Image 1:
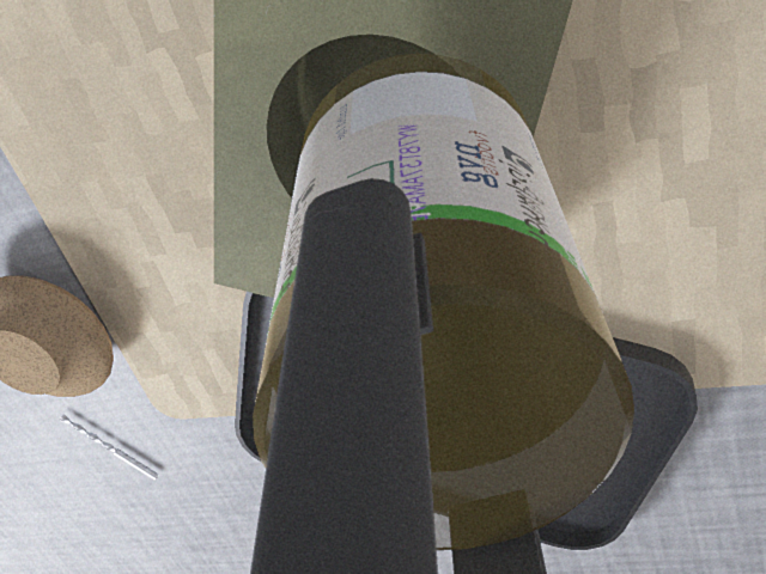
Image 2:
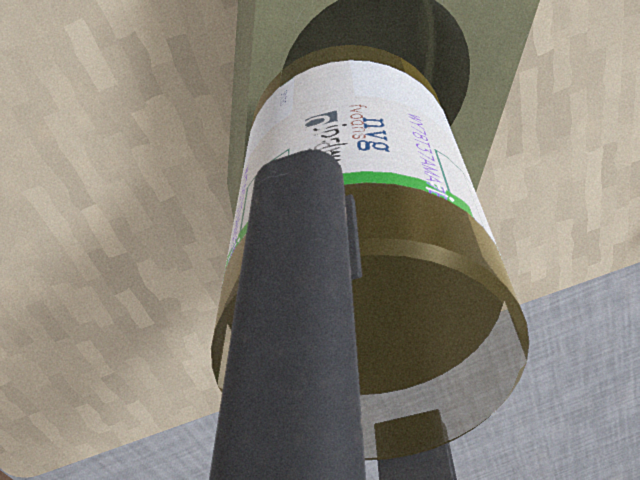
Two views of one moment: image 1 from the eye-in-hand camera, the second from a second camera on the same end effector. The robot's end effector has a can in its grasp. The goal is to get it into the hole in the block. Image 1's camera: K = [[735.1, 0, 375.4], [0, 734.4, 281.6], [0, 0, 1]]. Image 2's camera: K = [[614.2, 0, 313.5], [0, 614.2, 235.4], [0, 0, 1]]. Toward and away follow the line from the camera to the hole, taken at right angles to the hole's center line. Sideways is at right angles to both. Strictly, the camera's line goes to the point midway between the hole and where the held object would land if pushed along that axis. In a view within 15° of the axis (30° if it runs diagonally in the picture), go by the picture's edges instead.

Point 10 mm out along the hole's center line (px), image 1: x=368, y=163
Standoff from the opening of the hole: 20.7 mm
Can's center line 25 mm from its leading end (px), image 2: x=350, y=176
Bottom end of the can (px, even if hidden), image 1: x=416, y=164
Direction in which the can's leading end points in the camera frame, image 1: [0.00, -0.59, 0.81]
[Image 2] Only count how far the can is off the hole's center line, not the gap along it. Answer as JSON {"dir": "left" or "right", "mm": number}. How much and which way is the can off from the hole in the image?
{"dir": "left", "mm": 16.8}
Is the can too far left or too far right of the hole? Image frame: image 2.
left
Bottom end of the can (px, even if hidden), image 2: x=347, y=137
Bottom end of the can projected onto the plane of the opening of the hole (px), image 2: x=333, y=110
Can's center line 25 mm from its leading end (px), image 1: x=420, y=210
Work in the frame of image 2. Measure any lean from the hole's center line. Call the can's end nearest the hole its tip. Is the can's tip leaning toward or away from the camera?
It's leaning away from the camera.
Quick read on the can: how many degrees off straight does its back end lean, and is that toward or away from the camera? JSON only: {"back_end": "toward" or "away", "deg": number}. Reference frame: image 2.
{"back_end": "toward", "deg": 6.4}
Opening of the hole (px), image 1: x=375, y=149
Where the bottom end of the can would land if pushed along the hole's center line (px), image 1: x=426, y=133
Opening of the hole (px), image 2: x=376, y=89
